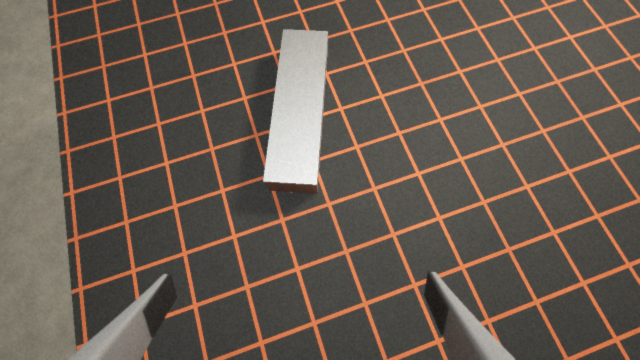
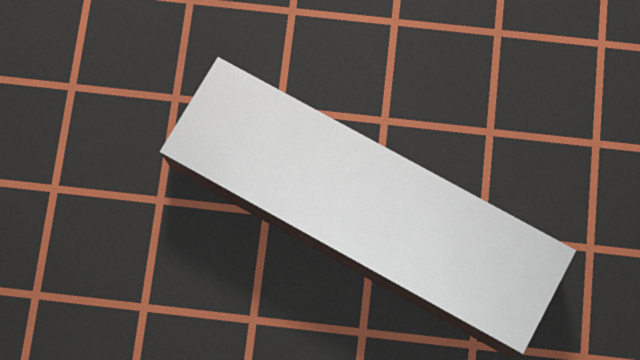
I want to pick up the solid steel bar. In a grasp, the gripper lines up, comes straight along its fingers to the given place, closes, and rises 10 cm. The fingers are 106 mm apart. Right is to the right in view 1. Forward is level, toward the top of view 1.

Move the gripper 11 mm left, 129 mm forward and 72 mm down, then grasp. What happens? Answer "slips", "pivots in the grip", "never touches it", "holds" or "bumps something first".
holds

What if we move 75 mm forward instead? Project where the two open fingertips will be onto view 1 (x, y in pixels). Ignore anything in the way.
(196, 125) and (409, 122)

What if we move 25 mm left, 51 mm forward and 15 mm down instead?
(154, 181) and (357, 178)

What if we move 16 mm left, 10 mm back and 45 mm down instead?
(181, 301) and (371, 299)

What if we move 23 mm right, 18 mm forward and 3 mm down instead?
(233, 242) and (469, 240)
